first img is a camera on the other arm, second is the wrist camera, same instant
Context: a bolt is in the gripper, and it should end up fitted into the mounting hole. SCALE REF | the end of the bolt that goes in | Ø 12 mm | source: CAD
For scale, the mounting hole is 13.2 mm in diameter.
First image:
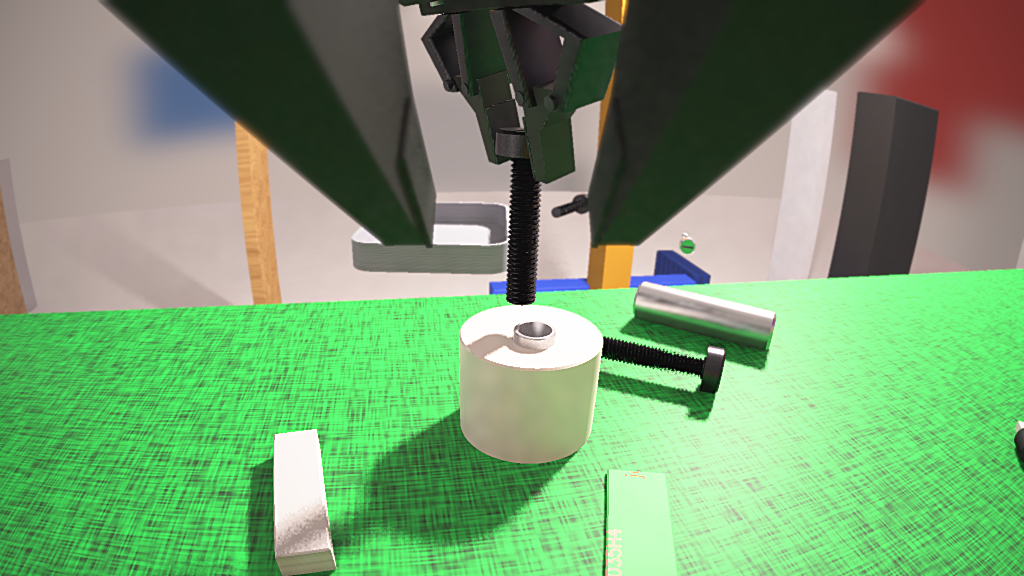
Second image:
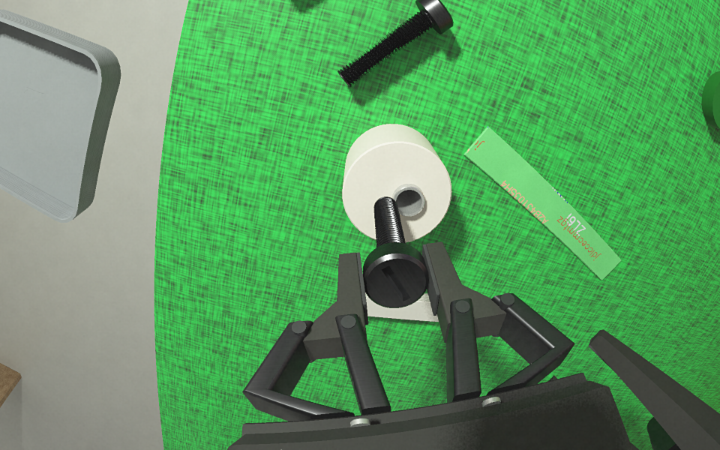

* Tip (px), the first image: (520, 300)
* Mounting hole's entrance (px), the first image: (534, 329)
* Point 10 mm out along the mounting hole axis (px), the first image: (536, 305)
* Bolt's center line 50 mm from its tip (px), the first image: (526, 172)
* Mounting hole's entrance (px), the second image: (408, 202)
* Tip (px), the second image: (385, 207)
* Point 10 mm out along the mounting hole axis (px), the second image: (411, 210)
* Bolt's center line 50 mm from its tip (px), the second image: (393, 260)
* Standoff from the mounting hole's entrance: 7.3 mm
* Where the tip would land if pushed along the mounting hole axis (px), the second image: (384, 201)
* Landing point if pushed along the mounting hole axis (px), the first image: (519, 317)
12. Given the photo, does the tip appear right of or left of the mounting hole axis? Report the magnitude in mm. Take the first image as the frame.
Left, 6.1 mm
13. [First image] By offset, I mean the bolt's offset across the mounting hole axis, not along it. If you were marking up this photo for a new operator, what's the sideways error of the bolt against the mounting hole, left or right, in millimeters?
Left, 6.1 mm
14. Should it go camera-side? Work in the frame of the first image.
Yes.
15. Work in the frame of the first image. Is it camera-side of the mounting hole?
No.
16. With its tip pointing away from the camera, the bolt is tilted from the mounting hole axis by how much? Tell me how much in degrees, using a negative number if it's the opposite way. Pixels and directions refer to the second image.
0
